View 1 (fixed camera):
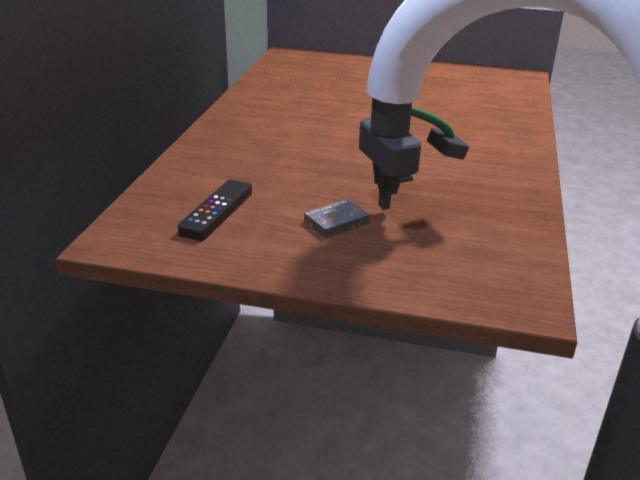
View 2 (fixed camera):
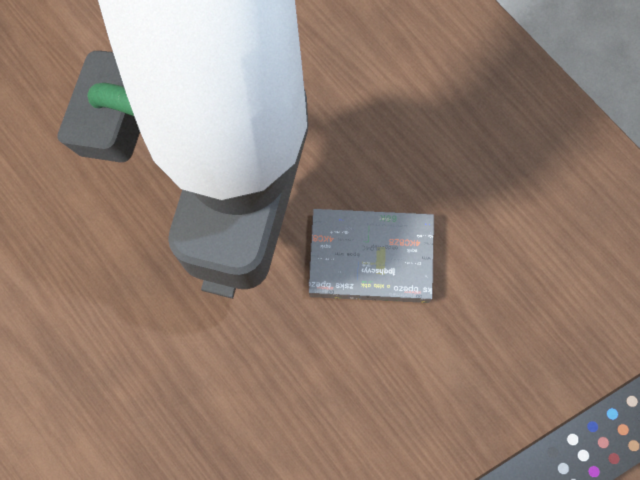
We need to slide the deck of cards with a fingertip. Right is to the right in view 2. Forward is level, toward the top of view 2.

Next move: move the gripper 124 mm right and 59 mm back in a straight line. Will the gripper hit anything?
Yes
